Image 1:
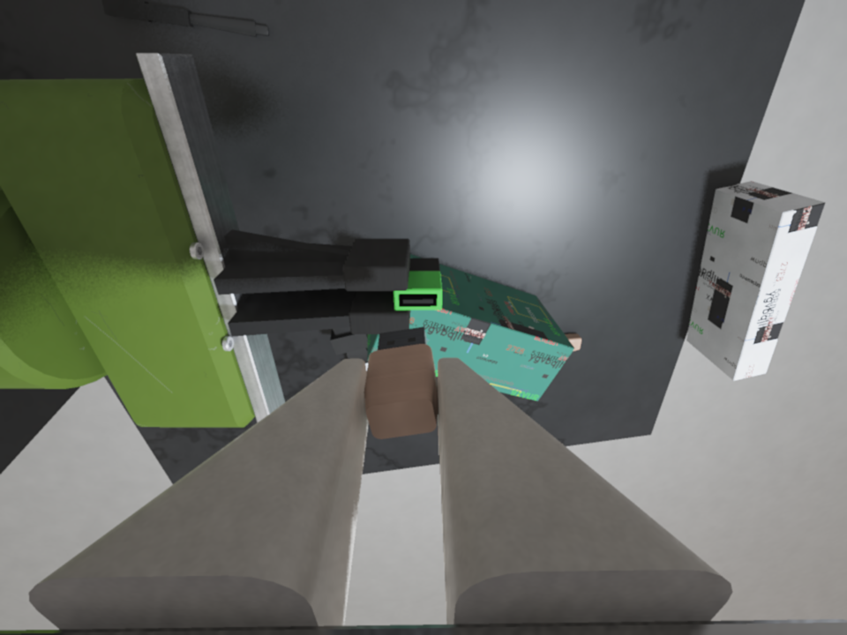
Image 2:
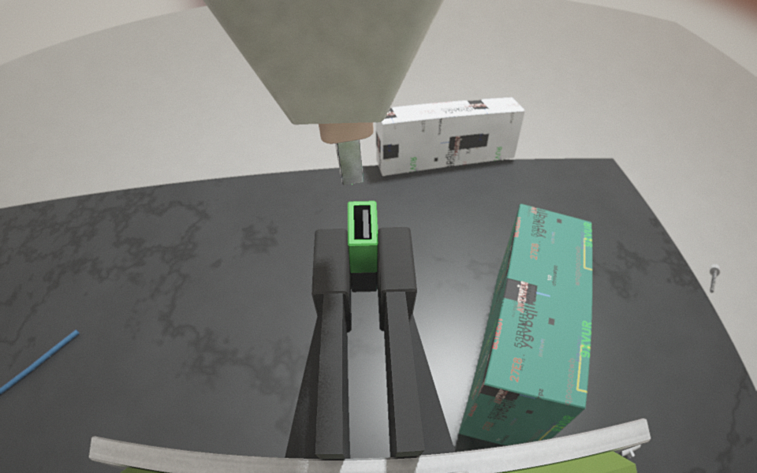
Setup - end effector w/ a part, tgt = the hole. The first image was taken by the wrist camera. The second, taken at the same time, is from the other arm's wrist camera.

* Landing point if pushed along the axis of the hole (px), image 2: (352, 233)
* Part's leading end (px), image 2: (349, 166)
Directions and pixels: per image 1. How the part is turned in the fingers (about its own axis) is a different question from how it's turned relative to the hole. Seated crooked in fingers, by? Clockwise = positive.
-9°
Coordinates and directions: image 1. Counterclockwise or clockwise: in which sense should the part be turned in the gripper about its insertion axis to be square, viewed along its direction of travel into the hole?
Clockwise
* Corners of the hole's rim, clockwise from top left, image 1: (398, 293), (437, 293), (437, 306), (398, 307)
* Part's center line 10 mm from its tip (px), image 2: (344, 129)
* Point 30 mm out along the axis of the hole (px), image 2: (360, 131)
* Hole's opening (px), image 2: (362, 221)
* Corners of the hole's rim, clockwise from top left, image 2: (353, 204), (370, 204), (372, 239), (353, 240)
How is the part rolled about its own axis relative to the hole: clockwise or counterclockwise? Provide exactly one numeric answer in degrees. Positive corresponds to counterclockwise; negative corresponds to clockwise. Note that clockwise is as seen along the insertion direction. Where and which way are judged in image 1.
8
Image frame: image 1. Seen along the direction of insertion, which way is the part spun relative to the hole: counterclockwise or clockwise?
It's spun counterclockwise.
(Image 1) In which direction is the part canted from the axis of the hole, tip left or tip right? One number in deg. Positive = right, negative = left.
-1
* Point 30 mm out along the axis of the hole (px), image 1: (417, 359)
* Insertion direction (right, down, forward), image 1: [-0.01, -0.54, 0.84]
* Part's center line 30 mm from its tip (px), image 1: (401, 417)
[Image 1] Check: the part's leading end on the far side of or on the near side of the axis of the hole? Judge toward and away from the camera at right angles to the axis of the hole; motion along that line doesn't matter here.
Near side
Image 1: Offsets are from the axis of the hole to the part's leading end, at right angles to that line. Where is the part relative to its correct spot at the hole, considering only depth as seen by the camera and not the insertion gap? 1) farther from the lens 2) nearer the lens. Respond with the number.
2
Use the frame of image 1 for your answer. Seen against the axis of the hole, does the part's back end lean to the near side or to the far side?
Near side
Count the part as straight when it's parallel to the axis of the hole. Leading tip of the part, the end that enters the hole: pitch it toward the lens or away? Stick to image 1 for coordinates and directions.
Toward the lens
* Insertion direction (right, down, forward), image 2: [-0.01, 0.62, 0.79]
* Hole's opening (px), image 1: (417, 300)
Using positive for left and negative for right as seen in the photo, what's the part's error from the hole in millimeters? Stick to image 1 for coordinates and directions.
+3.9 mm
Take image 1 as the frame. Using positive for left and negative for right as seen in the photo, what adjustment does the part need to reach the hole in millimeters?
-3.9 mm
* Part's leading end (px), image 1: (403, 336)
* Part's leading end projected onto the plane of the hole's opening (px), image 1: (405, 293)
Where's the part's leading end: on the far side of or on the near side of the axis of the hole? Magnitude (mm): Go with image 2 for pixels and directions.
Near side, 3.8 mm
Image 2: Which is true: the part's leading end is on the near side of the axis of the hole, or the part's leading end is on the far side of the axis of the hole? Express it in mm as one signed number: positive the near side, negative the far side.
3.8
